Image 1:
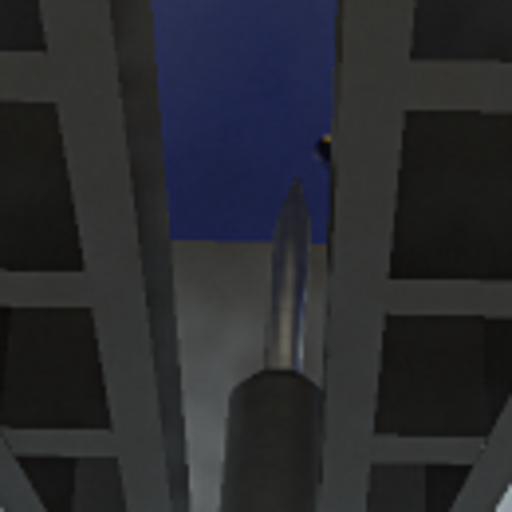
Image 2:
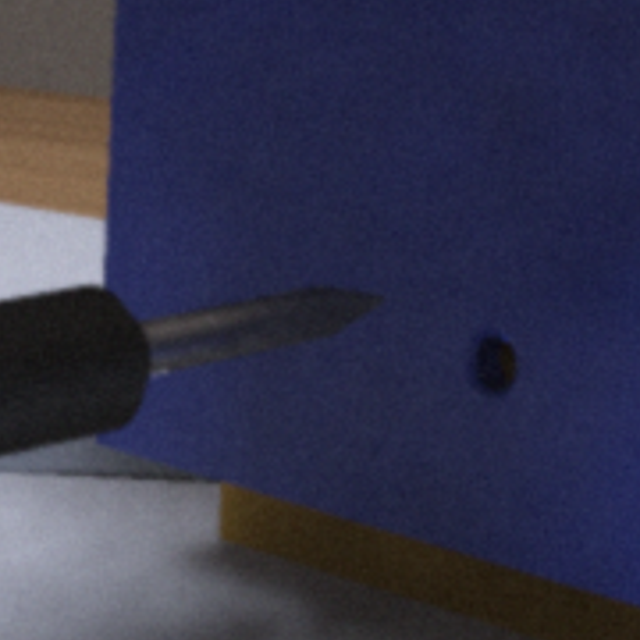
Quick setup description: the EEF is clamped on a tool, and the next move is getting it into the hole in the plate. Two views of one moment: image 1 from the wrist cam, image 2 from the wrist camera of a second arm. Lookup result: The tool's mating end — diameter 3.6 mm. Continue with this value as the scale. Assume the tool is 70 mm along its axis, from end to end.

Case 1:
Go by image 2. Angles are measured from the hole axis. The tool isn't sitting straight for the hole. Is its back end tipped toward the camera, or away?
Away

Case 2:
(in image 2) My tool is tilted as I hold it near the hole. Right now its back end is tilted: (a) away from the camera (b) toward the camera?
a

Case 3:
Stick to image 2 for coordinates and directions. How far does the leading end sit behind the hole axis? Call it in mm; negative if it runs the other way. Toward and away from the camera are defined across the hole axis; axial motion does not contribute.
3

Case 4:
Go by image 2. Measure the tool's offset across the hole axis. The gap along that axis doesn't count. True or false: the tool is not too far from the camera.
False

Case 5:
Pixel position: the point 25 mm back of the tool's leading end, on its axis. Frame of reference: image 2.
(93, 359)

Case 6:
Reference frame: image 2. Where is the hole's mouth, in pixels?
(491, 364)

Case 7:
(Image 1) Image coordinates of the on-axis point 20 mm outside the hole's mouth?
(334, 314)

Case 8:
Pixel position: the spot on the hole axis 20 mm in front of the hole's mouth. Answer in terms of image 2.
(288, 392)

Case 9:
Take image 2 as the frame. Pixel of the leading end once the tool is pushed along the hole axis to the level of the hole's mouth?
(455, 291)

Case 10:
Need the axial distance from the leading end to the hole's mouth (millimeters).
7 mm

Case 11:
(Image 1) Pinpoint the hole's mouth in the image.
(336, 152)

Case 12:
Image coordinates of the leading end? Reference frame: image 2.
(382, 299)

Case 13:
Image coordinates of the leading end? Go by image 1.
(297, 178)

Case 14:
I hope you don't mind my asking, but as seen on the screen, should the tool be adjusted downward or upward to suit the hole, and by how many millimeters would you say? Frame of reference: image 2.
Downward, 5 mm

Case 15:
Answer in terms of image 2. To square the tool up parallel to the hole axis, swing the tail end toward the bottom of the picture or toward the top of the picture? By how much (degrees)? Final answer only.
Up, 4°

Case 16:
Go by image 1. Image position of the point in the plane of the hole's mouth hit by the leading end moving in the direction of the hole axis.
(298, 118)

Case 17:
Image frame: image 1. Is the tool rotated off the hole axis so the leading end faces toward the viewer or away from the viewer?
Toward

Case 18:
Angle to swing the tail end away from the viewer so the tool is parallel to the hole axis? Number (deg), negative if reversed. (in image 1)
-5
